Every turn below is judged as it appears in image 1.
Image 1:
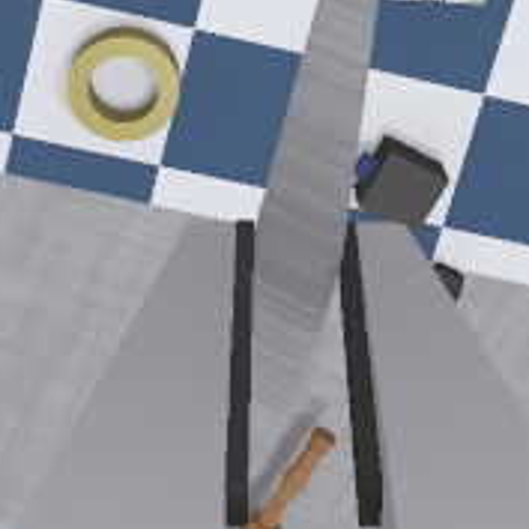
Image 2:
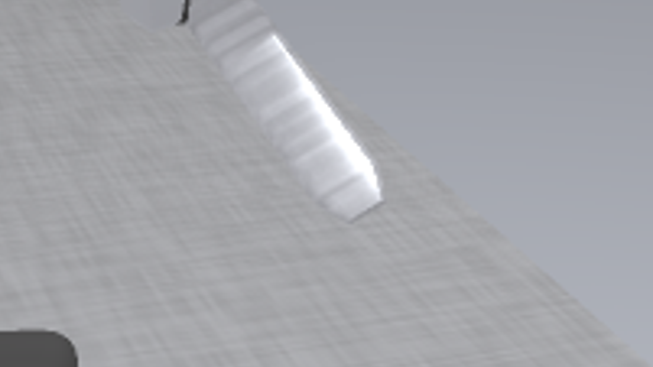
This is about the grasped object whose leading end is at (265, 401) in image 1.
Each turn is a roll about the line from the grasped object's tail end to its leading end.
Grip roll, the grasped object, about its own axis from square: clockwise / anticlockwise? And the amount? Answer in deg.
Clockwise, 27°
